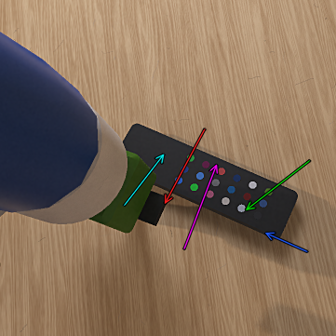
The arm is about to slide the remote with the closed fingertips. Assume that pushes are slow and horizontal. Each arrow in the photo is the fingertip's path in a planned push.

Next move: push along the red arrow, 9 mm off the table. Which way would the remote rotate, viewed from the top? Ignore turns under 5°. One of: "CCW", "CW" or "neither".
CCW
